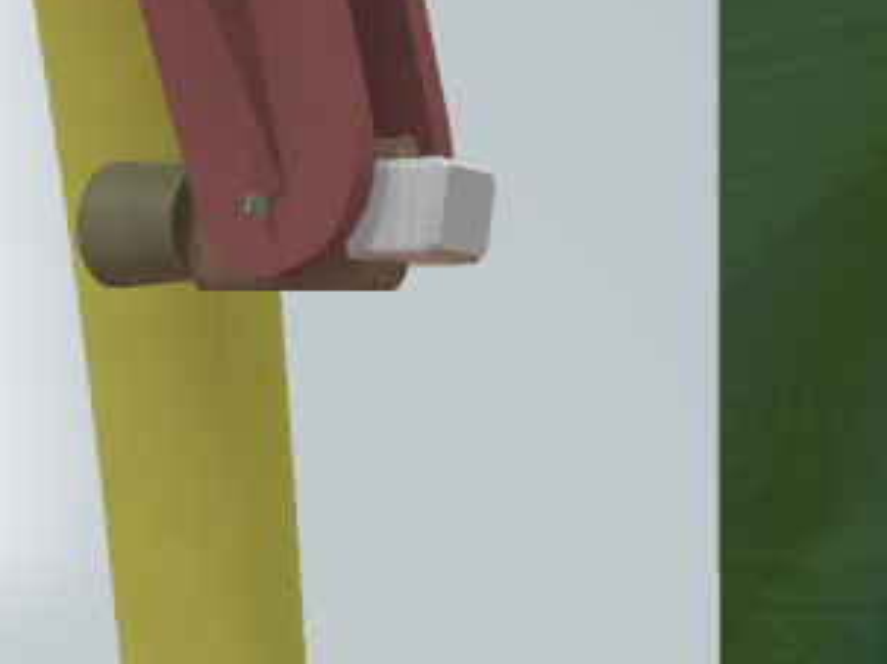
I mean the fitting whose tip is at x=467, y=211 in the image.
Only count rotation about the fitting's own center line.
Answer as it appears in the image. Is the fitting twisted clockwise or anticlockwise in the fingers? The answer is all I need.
clockwise
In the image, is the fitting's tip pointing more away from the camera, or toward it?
toward
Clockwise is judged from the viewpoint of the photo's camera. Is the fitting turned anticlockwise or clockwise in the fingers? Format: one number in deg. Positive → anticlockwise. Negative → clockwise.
-5
